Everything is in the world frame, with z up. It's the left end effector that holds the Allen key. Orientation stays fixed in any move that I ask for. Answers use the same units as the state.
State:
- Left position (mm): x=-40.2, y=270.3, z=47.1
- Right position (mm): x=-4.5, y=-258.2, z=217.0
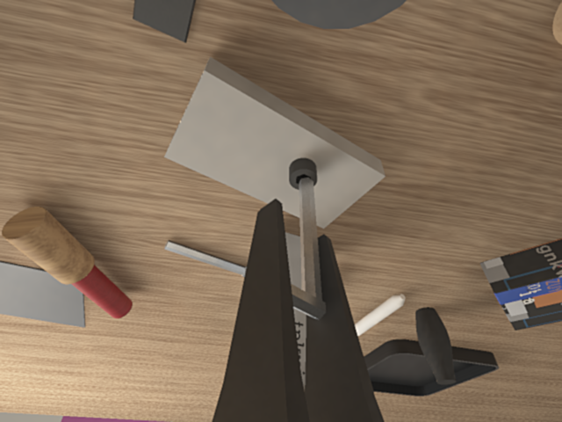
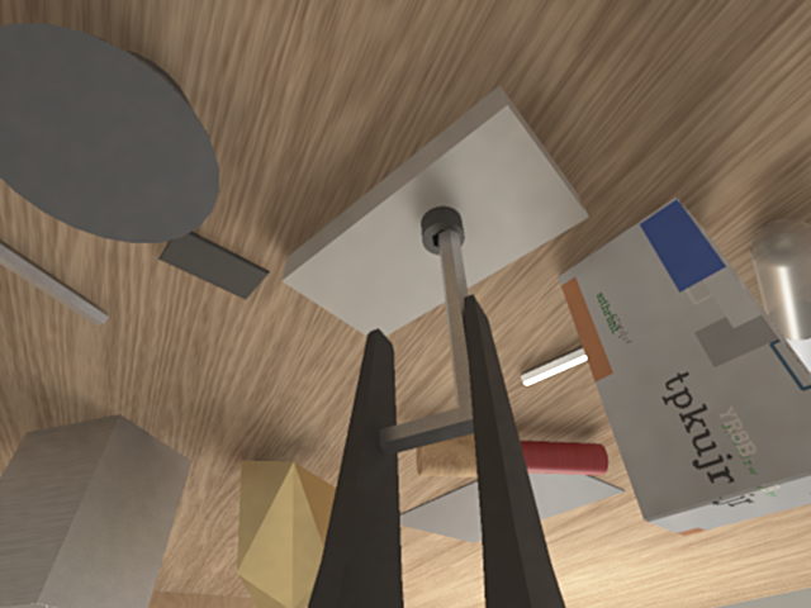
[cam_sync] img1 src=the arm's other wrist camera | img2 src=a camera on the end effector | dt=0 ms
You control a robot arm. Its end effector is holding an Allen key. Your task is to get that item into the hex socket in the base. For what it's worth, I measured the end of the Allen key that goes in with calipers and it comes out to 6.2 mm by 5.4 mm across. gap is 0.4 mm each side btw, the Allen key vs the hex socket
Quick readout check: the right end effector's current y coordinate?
-258.2 mm
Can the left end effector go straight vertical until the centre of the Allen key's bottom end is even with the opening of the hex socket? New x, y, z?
x=-40.2, y=270.3, z=46.9
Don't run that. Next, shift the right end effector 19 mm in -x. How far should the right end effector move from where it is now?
x=-19.0, y=0.0, z=0.0
